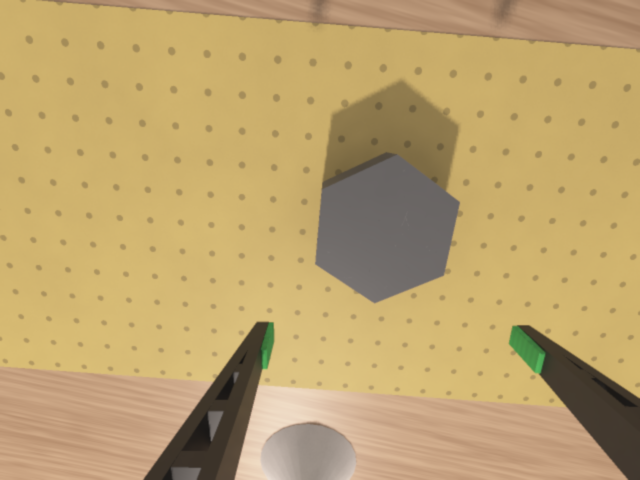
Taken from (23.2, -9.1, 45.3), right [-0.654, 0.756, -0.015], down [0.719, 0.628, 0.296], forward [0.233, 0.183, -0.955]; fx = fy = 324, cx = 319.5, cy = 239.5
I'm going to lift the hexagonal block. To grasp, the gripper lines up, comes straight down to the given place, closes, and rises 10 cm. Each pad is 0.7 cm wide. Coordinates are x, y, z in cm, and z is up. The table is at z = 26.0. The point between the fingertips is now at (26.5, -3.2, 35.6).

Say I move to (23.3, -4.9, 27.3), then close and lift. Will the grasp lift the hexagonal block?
Yes.

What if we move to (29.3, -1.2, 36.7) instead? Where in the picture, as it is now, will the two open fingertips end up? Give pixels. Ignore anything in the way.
(264, 434) and (498, 438)

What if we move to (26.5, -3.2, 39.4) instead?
(250, 422) and (599, 428)

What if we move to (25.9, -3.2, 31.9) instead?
(295, 275) and (474, 277)

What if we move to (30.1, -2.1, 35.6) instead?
(236, 410) and (450, 414)

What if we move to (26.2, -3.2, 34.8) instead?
(282, 312) and (502, 315)

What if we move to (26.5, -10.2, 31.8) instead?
(156, 181) and (348, 182)

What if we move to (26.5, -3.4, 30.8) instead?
(286, 272) and (452, 274)
